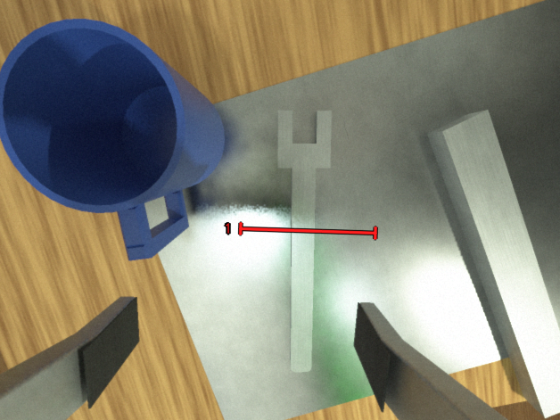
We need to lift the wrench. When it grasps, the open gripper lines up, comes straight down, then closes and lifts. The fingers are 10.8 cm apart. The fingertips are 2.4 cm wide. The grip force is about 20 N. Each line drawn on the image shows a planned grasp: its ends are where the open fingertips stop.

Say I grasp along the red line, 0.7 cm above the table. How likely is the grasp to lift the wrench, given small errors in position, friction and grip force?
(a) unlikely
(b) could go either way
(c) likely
c
